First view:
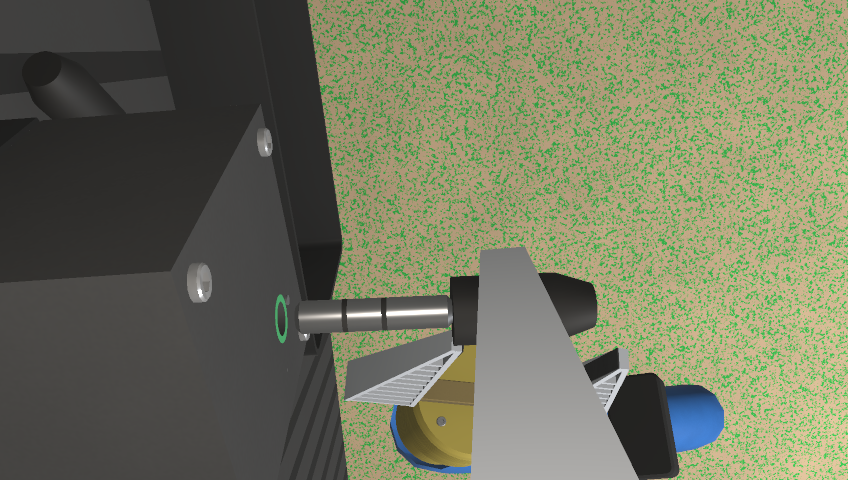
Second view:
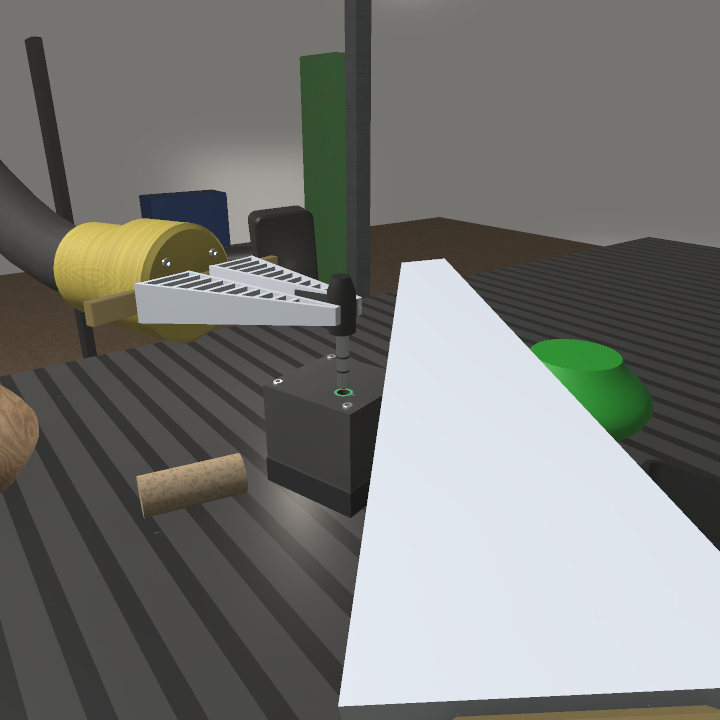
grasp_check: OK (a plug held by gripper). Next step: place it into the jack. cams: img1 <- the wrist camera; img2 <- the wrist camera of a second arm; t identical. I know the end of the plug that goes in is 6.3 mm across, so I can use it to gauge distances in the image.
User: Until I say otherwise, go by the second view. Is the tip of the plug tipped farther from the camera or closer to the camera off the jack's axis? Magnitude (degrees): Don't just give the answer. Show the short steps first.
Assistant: If it were straight, the plug would be seen about 65° from end-on
It's seen about 62° from end-on
Its rear end leans 65 - 62 = 3° closer to the camera, so its tip points farther from the camera
Answer: 3° farther
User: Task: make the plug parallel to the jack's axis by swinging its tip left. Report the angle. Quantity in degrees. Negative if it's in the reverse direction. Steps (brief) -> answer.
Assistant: Tip at (343, 386)
50 mm back along its center line: (341, 290)
If it were straight, that would be at (342, 289)
The difference has a component of 1.1 px left
At about 2.16 px/mm, that's 1.1 / 2.16 = 0.5 mm
Its rear end leans asin(0.5 / 50) = 1° that way, so its tip points right
Answer: 1
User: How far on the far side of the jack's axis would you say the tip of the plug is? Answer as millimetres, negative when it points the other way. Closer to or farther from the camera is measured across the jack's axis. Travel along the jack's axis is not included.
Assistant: 0.0
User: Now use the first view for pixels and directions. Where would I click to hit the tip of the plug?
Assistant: (296, 317)
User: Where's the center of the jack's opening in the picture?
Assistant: (281, 318)
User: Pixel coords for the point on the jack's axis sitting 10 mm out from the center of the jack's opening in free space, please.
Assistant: (332, 315)
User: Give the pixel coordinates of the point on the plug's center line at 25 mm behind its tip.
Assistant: (426, 312)
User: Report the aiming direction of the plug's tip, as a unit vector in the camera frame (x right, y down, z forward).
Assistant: [-1.00, 0.04, -0.01]
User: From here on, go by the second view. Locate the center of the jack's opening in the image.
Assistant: (343, 392)
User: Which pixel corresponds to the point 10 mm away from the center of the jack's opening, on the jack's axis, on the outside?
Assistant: (343, 373)
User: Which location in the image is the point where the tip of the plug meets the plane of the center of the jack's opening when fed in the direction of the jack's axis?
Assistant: (343, 392)
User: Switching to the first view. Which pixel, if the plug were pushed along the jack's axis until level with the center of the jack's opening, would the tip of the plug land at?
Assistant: (281, 318)
